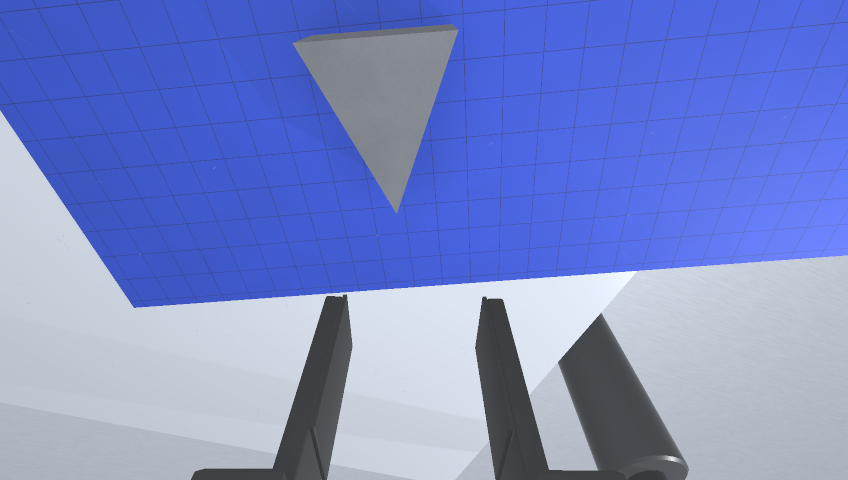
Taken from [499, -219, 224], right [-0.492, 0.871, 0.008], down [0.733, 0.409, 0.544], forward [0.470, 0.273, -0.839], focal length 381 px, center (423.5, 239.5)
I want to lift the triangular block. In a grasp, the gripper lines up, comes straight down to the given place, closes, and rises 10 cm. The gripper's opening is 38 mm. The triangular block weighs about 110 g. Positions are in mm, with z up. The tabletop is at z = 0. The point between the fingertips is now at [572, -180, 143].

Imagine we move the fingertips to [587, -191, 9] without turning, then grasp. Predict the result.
It's held firmly, and lifts cleanly.
